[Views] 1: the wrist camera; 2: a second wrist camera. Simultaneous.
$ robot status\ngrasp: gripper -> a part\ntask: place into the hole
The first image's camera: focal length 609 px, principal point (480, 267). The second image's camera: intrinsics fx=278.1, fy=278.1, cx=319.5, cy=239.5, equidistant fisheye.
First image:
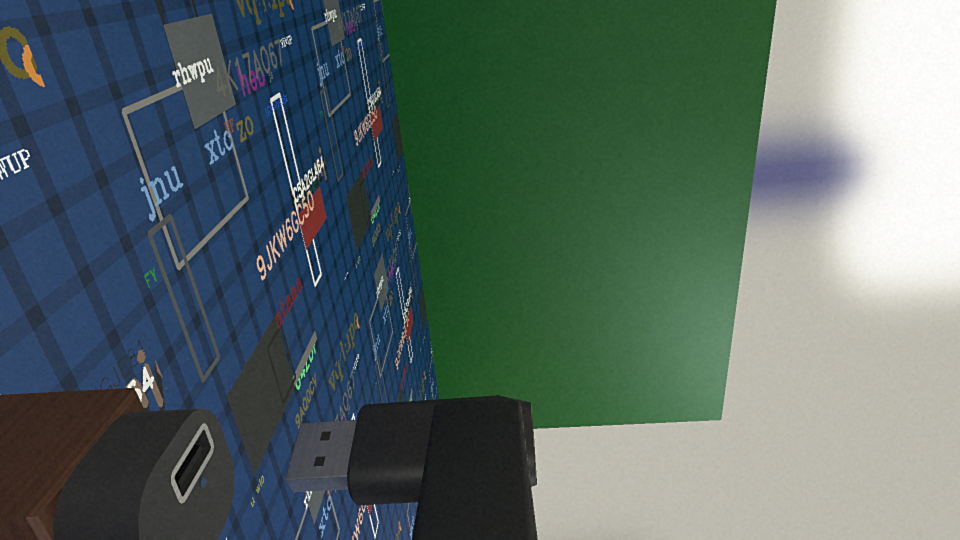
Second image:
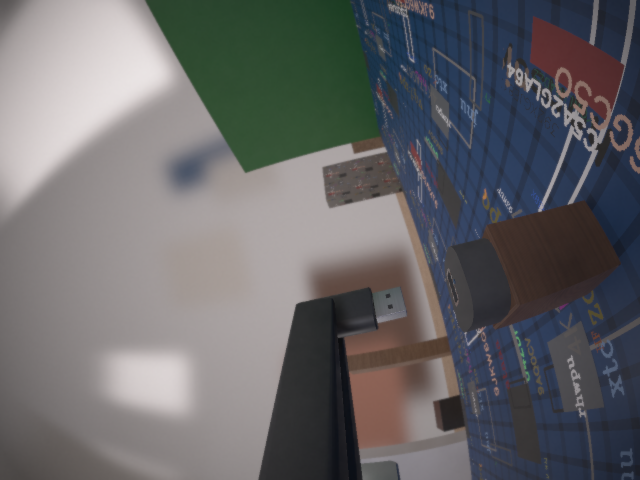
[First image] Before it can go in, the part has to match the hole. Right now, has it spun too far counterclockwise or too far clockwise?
counterclockwise
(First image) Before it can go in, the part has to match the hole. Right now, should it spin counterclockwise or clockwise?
clockwise
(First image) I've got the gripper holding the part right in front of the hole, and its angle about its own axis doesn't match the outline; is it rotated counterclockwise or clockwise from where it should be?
It's rotated 14° counterclockwise from where it should be.
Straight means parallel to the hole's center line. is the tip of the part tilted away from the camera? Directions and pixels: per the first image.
yes
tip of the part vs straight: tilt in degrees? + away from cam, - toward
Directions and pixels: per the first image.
+2°
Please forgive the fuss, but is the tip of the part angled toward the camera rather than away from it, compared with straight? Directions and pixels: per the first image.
No
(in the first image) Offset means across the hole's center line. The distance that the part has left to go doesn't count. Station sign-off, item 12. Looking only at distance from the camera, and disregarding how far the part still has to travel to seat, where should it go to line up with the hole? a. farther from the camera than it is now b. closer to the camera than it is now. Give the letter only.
a
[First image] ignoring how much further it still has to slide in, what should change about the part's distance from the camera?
make it farther
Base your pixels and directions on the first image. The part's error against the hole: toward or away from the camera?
Toward
